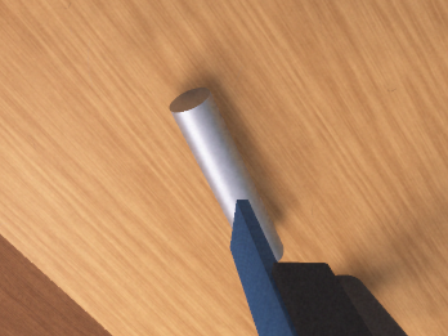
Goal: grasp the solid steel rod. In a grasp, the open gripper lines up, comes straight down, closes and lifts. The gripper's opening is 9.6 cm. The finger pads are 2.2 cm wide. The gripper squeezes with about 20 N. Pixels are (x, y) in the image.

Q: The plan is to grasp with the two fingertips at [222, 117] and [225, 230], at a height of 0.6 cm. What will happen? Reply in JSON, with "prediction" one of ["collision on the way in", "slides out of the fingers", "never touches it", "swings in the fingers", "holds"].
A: {"prediction": "collision on the way in"}
